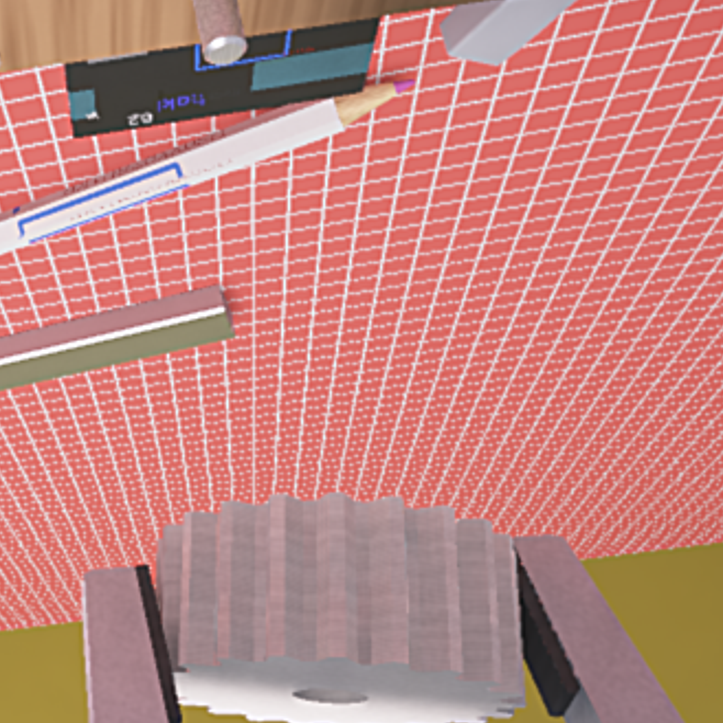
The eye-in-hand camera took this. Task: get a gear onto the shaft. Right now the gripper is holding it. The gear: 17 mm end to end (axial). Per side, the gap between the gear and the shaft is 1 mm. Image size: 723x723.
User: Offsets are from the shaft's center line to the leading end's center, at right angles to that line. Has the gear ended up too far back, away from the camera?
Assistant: No
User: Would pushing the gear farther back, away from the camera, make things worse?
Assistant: No
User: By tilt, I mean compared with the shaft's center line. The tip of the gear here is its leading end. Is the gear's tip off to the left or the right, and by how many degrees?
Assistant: The right, 10°
